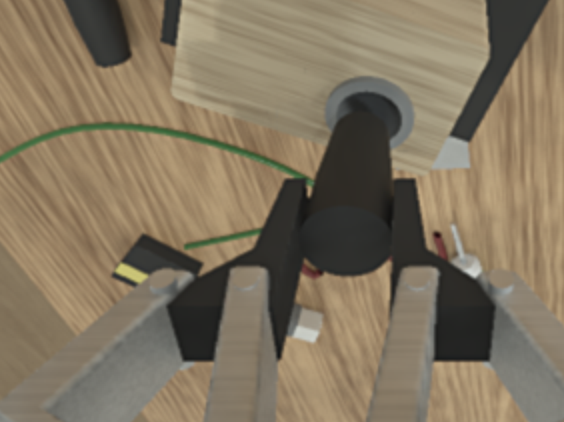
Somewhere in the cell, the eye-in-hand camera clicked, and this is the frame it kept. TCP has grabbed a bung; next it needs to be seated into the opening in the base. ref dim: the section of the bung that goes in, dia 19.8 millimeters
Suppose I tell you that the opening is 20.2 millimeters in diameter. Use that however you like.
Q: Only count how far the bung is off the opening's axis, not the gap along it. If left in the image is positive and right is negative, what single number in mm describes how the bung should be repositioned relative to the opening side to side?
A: -1.2 mm
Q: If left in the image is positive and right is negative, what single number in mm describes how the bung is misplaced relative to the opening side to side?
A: +1.2 mm
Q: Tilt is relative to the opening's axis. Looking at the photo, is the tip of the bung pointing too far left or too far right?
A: It's pointing too far left.
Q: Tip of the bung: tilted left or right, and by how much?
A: Left by 3°
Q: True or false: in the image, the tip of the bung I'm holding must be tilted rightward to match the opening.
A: True
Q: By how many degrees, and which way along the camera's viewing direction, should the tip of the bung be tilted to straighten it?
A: 7° toward the camera
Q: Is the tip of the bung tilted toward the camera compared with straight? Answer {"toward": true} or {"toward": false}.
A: {"toward": false}
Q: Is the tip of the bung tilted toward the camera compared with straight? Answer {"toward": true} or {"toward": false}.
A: {"toward": false}
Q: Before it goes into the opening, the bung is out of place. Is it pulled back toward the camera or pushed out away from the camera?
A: Pulled back
